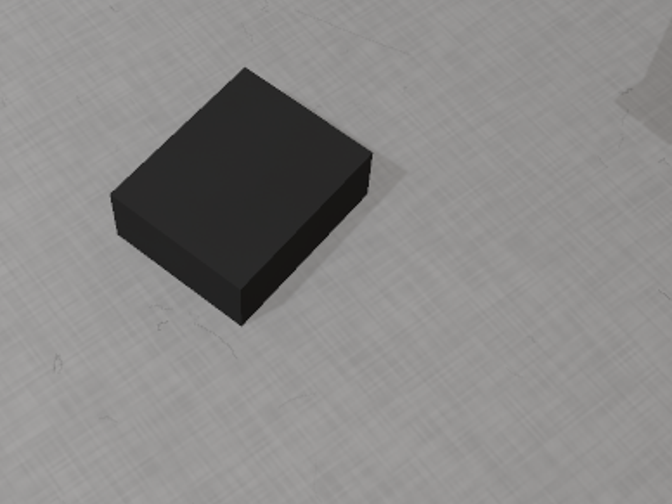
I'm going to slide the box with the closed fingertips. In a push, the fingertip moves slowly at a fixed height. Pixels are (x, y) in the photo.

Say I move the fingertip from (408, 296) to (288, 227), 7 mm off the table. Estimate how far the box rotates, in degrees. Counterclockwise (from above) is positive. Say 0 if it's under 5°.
0
